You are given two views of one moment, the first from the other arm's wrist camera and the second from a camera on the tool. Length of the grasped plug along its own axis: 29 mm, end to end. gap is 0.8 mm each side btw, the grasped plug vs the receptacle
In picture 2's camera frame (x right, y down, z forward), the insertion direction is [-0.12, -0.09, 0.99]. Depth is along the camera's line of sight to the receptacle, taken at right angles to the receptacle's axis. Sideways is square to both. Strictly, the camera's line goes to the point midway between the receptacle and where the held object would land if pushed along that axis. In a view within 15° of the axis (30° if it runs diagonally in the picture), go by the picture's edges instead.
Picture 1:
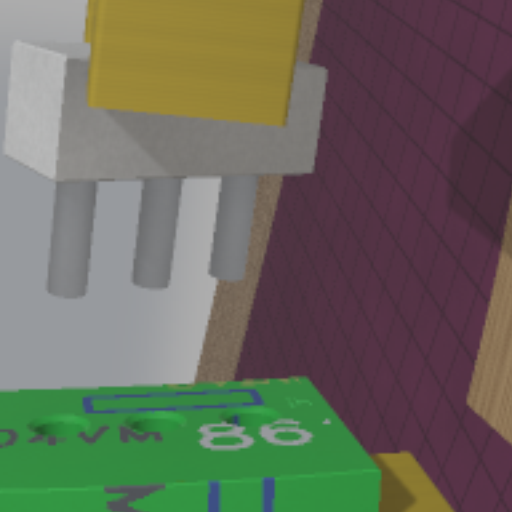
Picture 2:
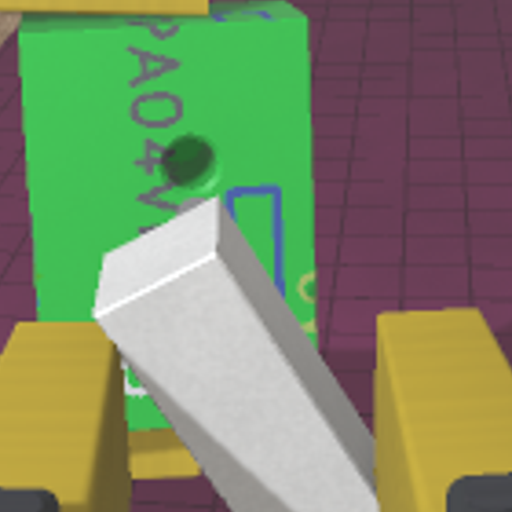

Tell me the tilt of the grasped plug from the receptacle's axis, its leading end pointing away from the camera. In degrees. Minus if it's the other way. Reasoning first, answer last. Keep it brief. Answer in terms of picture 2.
Leading end at [251, 300]
20 mm back along its center line: [254, 389]
If it were straight, that would be at [280, 365]
The difference has a component of 13.8 px away from the camera
At about 9.06 px/mm, that's 13.8 / 9.06 = 1.5 mm
Its back end leans asin(1.5 / 20) = 4° that way, so its leading end points towards the camera
Answer: -4

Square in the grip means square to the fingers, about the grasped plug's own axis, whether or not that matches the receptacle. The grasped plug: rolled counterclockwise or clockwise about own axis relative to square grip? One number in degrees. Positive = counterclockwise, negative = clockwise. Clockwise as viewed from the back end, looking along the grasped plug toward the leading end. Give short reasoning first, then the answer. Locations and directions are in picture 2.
Across its leading end, its midline runs from [235, 308] to [268, 291]
Square in the fingers, that would run from [232, 300] to [270, 299]
So it's rolled about 28° counterclockwise
Answer: +28

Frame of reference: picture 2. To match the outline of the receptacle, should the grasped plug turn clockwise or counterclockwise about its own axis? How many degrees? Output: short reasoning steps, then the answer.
Across its leading end, its midline runs from [235, 308] to [268, 291]
Matched to the receptacle, that would run from [232, 300] to [270, 299]
So it's rolled about 28° counterclockwise
Answer: Clockwise, 28 degrees
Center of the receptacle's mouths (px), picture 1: [155, 421]
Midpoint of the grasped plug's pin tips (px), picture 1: [150, 282]
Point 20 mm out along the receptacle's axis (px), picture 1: [152, 264]
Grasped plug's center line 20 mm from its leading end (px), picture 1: [169, 126]
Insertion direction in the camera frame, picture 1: [0.03, 0.99, 0.14]
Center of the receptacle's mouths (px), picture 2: [195, 258]
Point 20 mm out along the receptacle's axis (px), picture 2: [214, 312]
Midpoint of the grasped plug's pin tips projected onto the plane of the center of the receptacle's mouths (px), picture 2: [232, 256]
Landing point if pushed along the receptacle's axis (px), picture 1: [152, 409]

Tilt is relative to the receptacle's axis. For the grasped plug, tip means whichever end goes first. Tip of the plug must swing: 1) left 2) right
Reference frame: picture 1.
2

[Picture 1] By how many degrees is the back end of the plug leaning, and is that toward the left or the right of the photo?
8°, toward the right.
